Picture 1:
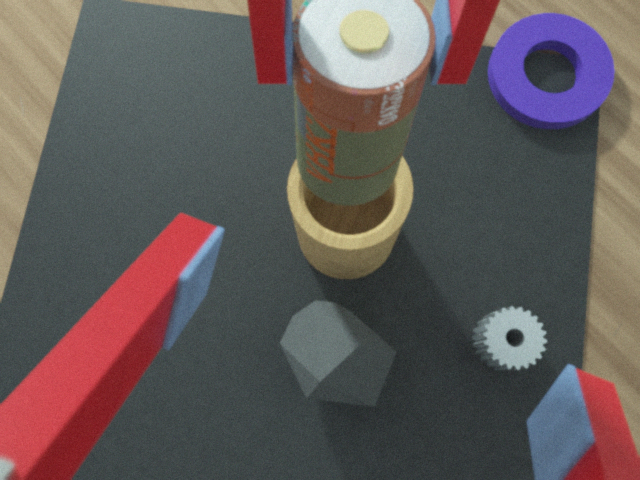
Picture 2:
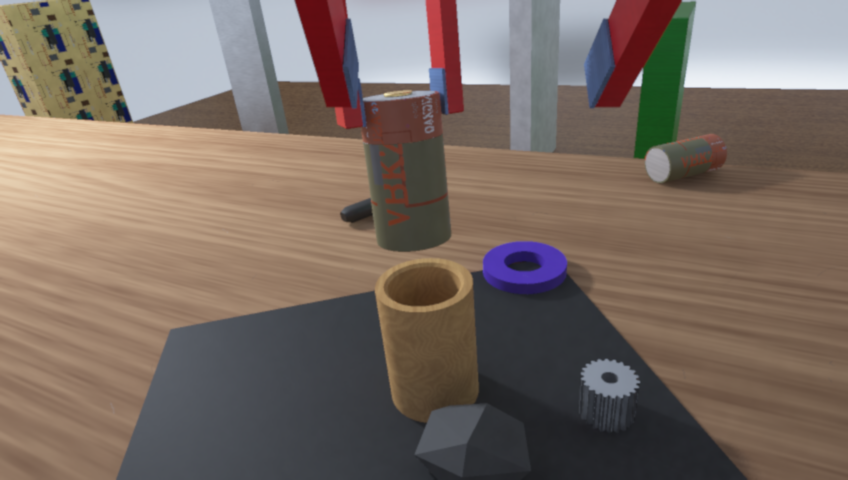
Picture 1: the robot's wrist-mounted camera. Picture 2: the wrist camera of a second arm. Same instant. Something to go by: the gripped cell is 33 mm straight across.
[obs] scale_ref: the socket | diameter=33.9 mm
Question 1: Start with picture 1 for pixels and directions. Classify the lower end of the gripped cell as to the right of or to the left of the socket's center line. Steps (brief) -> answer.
Lower end at (347, 159), socket at (349, 188)
Gap along the axis ≈ 22.3 mm
Pushed straight in, it lands at (346, 181)
Its miss has a component of 4.1 px to the left
Scale that way ≈ 2.8 px/mm
Offset = 4.1 / 2.8 = 1.5 mm
So: Left
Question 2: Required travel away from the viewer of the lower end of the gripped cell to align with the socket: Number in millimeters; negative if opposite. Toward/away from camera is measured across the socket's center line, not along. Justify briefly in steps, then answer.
Picture 1: lower end at (347, 159), socket at (349, 188)
Picture 2: lower end at (414, 238), socket at (423, 283)
Let g be the gap along the axis, d the offset away from picture 1's camera, and s the offset to the right in picture 1
s ≈ -1.5 mm
In picture 1 it looks 9.2 mm out along the axis: 0.31 g + 0.95 d + 0.01 s = 9.2
In picture 2 it looks 19.9 mm out along the axis: 0.84 g + 0.53 d + 0.12 s = 19.9
Solving: g = 22.4 mm, d = 2.4 mm
So: -2.4
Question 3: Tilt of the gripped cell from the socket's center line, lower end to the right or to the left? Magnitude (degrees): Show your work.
Lower end at (347, 159)
50 mm back along its center line: (360, 62)
If it were straight, that would be at (352, 86)
The difference has a component of 6.1 px to the right
At about 4.11 px/mm, that's 6.1 / 4.11 = 1.5 mm
Its rear end leans asin(1.5 / 50) = 2° that way, so its lower end points to the left
So: Left, 2°
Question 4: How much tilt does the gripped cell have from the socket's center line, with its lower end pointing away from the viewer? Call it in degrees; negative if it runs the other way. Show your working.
Lower end at (347, 159)
50 mm back along its center line: (360, 62)
If it were straight, that would be at (352, 86)
The difference has a component of 25.0 px away from the viewer
At about 3.75 px/mm, that's 25.0 / 3.75 = 6.7 mm
Its rear end leans asin(6.7 / 50) = 8° that way, so its lower end points toward the viewer
So: -8
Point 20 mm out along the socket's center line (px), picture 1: (351, 169)
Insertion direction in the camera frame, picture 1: [0.04, 0.22, 0.97]
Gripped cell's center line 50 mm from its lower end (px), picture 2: (401, 123)
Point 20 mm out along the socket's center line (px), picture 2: (419, 244)
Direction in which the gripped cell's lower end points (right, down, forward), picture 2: [0.10, 0.93, 0.35]
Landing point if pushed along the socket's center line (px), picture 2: (419, 281)
